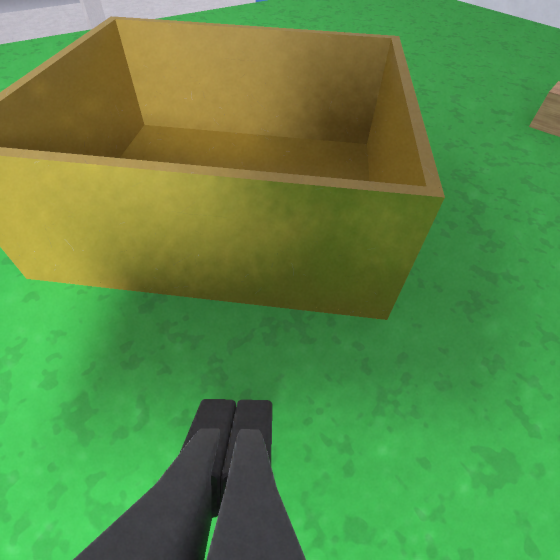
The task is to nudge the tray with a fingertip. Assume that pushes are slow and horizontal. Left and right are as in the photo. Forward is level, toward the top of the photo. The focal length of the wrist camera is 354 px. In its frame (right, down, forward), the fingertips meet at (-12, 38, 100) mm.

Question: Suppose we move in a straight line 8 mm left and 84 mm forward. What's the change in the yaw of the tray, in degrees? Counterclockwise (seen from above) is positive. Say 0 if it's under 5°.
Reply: 0
